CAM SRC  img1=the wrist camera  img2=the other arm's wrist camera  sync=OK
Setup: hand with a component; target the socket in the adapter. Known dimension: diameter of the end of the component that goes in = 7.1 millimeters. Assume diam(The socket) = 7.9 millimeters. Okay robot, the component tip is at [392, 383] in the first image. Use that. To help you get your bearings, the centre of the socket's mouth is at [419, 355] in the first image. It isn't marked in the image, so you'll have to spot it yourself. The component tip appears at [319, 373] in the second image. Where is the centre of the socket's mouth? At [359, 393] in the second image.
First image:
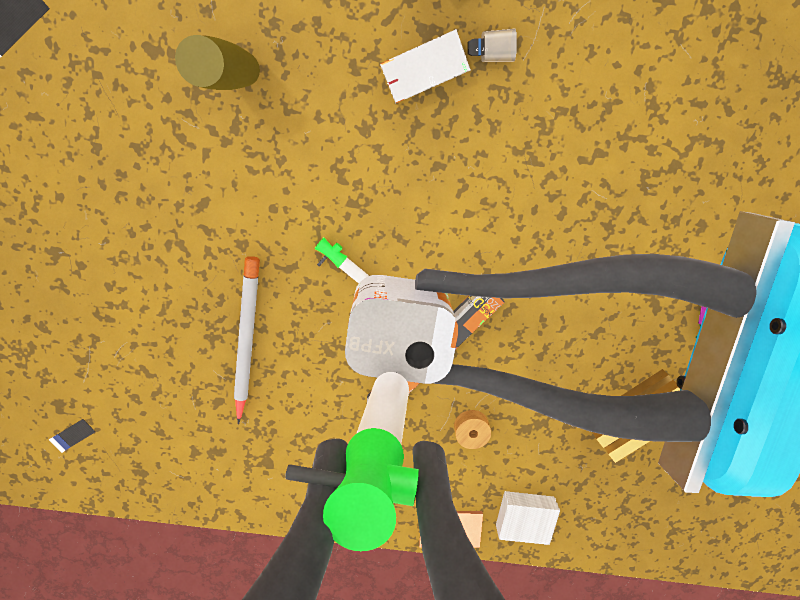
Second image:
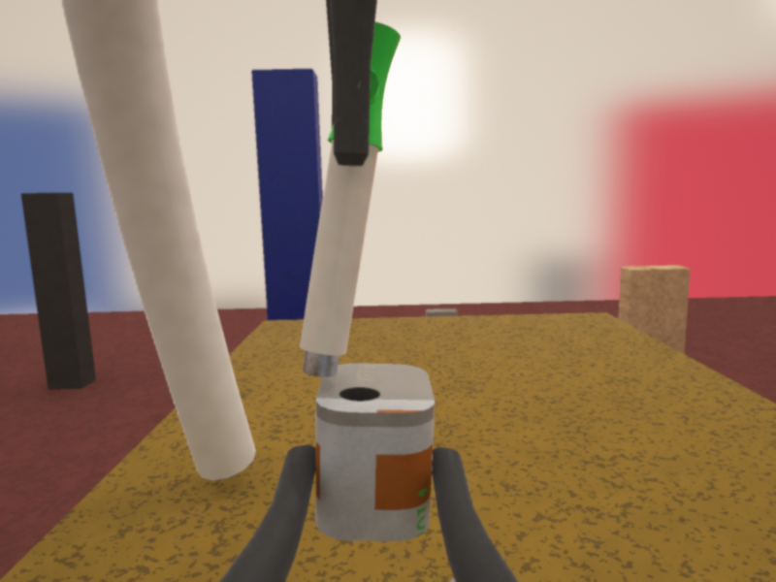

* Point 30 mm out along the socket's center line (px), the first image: [426, 406]
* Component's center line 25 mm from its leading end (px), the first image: [384, 415]
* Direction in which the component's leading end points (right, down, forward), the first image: [0.05, -0.15, 0.99]
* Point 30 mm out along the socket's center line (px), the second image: [362, 243]
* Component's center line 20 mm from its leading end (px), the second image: [334, 279]
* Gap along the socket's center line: 2 mm
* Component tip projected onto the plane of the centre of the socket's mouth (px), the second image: [319, 382]
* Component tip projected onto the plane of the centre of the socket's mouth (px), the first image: [392, 380]
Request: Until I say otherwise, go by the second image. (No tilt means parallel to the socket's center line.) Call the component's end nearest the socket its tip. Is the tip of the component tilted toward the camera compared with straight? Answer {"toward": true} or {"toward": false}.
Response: {"toward": true}
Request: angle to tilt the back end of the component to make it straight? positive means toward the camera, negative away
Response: +5°
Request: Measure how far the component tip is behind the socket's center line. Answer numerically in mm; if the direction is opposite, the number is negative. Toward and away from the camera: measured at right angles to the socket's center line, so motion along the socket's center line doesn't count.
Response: 7
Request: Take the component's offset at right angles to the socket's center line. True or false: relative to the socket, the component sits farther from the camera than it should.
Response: True
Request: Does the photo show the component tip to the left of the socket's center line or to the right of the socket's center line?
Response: Left
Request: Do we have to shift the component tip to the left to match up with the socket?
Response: No
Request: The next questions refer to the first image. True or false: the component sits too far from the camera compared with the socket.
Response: True
